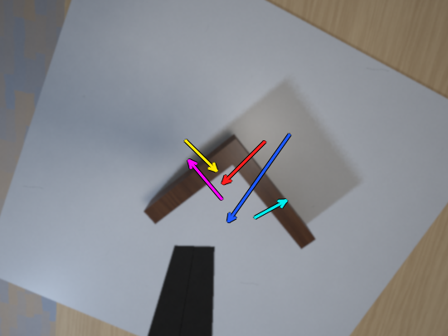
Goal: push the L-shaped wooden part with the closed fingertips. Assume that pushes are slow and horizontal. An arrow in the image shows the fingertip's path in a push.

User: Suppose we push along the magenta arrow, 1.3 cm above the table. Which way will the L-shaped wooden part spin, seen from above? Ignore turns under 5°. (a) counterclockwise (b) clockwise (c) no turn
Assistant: b
